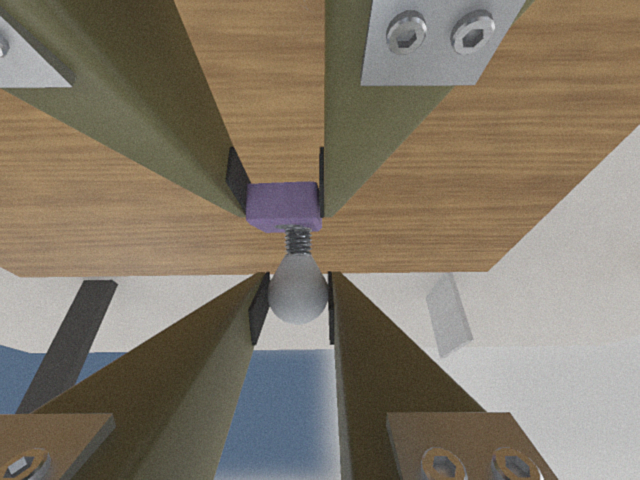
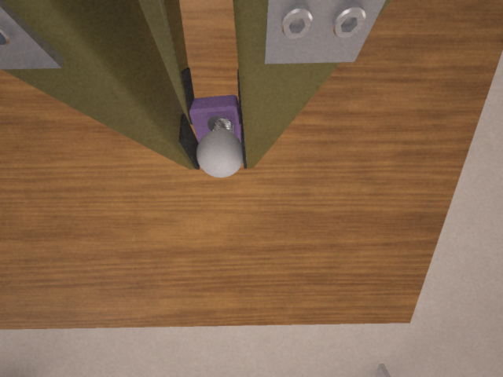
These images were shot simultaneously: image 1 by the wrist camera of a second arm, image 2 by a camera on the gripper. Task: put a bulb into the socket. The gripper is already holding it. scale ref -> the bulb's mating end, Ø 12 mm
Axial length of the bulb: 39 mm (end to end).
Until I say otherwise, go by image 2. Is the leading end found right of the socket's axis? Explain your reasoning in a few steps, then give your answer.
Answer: Leading end at (224, 126), socket at (217, 125)
Gap along the axis ≈ 0.7 mm
Pushed straight in, it lands at (224, 125)
Its miss has a component of 6.2 px right
Scale that way ≈ 1.64 px/mm
Offset = 6.2 / 1.64 = 3.8 mm
=> yes
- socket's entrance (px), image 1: (289, 227)
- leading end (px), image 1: (298, 228)
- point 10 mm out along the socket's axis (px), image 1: (289, 250)
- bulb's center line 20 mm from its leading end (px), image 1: (298, 276)
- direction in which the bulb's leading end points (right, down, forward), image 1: [-0.01, -0.99, 0.12]
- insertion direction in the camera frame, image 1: [-0.01, -0.99, 0.12]
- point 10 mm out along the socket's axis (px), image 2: (216, 134)
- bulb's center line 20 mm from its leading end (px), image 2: (221, 146)
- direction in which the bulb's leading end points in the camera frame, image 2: [-0.01, -0.74, 0.67]
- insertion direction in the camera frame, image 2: [-0.01, -0.74, 0.67]
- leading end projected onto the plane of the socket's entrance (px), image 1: (298, 227)
